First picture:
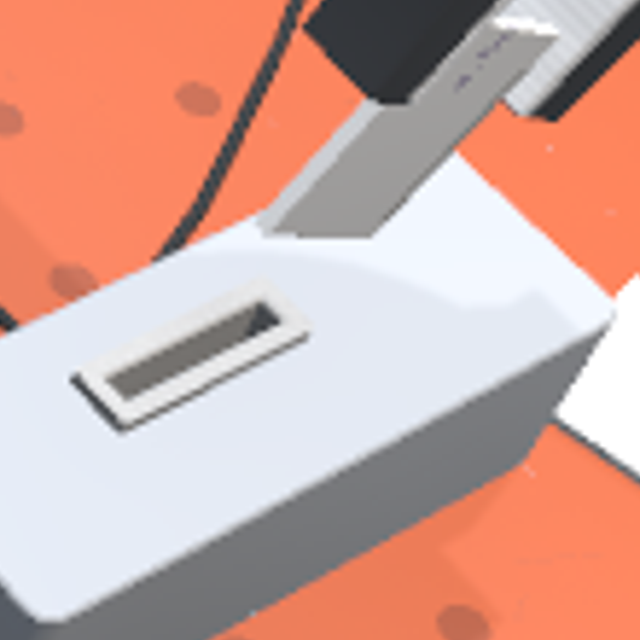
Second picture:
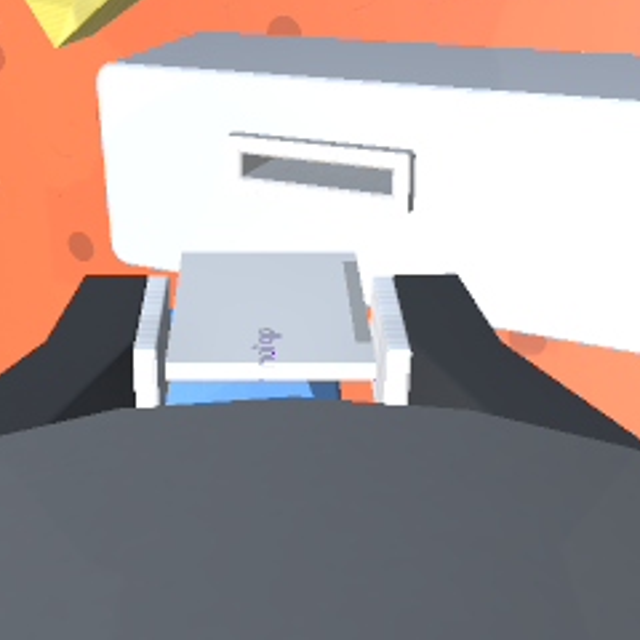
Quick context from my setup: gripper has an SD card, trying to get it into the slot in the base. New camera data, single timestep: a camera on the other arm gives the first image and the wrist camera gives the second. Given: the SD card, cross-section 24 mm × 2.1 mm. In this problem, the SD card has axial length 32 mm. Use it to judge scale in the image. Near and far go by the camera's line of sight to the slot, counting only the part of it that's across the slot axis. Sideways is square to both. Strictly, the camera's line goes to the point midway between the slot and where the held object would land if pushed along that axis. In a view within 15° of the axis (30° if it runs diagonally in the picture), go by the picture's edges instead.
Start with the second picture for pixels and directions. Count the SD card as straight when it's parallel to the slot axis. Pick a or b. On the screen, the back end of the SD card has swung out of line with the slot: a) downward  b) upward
a
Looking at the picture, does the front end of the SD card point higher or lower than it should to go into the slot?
higher
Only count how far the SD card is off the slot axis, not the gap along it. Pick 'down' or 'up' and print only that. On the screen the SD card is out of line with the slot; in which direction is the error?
down
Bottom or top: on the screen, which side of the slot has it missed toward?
bottom
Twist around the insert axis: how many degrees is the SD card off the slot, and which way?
2.5°, clockwise
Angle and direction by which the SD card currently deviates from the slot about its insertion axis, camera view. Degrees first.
2.5° clockwise
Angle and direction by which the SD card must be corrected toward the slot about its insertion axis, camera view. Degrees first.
2.5° counterclockwise
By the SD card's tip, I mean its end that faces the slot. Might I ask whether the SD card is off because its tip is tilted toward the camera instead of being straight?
No
